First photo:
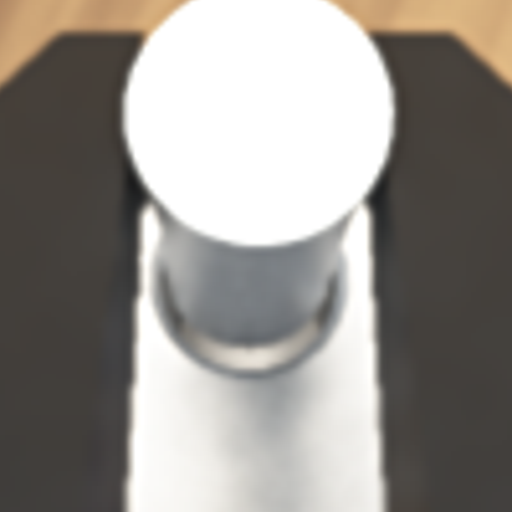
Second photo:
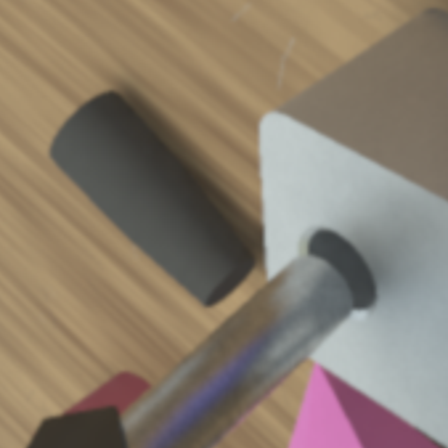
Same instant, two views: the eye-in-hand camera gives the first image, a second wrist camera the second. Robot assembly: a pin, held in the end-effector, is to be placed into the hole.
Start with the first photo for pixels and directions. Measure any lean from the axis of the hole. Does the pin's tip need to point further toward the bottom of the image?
Yes
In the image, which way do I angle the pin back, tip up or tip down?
Tip down
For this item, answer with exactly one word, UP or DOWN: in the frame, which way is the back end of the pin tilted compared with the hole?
DOWN
